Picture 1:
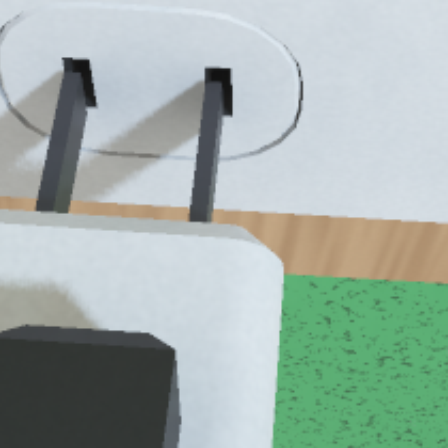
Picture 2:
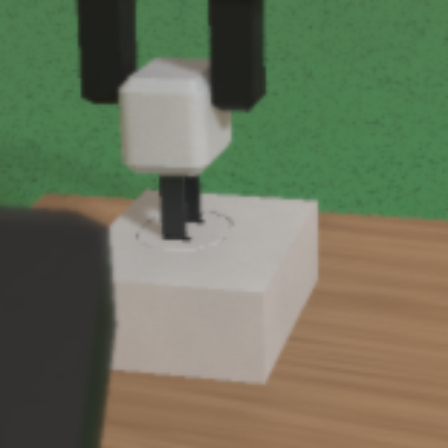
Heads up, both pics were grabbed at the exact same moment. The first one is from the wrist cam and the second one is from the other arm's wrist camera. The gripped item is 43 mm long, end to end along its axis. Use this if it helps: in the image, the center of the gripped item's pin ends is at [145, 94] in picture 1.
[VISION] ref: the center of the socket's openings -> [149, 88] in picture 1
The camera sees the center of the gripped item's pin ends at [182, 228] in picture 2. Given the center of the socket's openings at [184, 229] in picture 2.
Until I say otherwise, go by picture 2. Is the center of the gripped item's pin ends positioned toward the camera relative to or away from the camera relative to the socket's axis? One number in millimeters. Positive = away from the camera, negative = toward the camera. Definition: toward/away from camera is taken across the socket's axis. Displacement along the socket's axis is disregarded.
0.6

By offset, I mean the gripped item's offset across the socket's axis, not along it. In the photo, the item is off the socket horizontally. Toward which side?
The left side

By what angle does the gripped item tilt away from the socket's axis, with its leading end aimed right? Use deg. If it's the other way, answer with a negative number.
1

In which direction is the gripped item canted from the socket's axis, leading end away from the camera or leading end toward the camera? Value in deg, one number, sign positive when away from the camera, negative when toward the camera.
0

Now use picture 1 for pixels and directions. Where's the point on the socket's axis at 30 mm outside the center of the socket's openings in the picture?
[100, 392]

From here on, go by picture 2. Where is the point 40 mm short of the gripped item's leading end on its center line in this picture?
[174, 78]

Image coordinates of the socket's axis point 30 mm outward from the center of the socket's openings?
[181, 118]

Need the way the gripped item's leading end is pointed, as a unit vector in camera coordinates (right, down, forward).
[0.02, 0.97, 0.25]

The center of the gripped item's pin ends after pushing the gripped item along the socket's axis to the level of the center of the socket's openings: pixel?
[182, 229]

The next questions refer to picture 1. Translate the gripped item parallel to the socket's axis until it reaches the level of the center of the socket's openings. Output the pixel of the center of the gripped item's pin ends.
[146, 92]

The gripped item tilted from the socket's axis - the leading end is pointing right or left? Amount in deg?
0°
